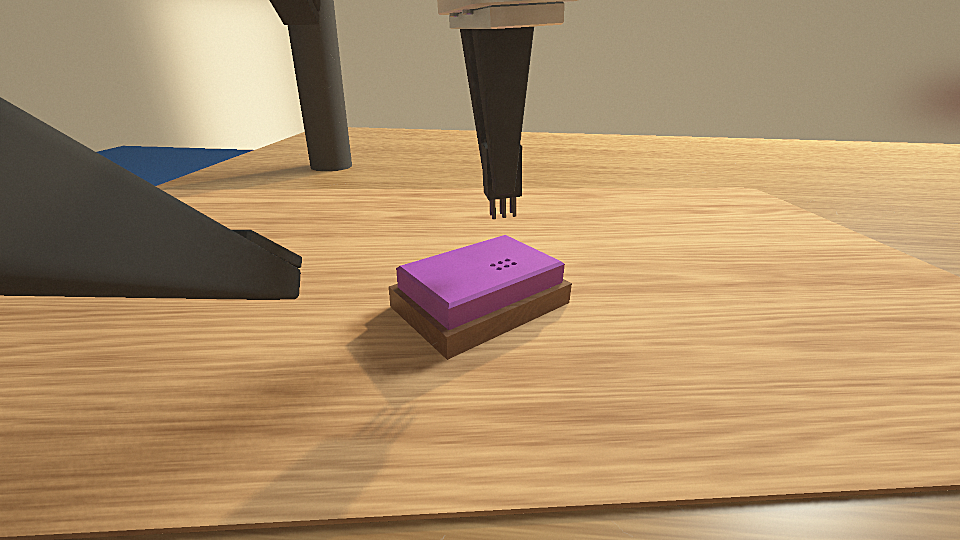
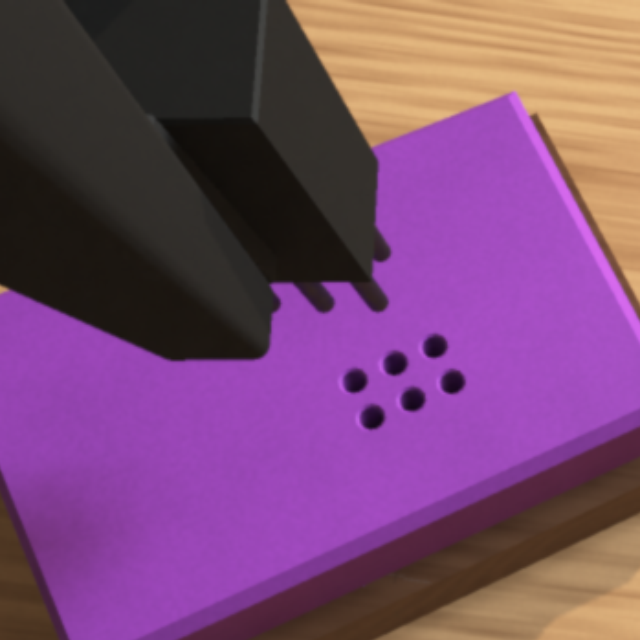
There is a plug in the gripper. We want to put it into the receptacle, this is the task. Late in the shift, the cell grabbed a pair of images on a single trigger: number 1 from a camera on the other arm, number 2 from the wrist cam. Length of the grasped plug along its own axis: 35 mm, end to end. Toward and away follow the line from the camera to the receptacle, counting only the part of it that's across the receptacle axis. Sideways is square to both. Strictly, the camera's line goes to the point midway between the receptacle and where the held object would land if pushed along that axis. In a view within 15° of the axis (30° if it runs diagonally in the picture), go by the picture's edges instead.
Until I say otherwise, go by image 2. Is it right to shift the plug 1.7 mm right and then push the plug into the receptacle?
No. Tilt the plug's top 5 degrees right, pivoting on its tip. Roll it 27 degrees counterclockwise, as seen from its top. Then make that move, and push it straight in.
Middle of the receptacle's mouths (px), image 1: (503, 264)
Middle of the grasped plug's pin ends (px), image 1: (503, 215)
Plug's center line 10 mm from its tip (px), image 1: (502, 196)
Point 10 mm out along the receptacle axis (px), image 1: (504, 246)
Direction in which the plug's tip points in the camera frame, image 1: [0.05, 0.86, 0.50]
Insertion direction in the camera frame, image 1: [-0.02, 0.89, 0.45]
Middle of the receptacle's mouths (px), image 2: (402, 381)
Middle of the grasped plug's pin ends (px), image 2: (325, 278)
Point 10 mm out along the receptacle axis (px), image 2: (383, 346)
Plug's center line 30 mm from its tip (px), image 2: (172, 89)
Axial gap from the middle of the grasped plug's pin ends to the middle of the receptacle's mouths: 27.4 mm
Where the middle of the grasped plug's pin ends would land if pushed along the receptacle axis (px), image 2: (389, 388)
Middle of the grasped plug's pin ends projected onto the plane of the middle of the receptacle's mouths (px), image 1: (500, 265)
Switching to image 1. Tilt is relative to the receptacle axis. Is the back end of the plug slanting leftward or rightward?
It slants leftward.
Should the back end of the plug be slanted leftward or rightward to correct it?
It should be slanted rightward.
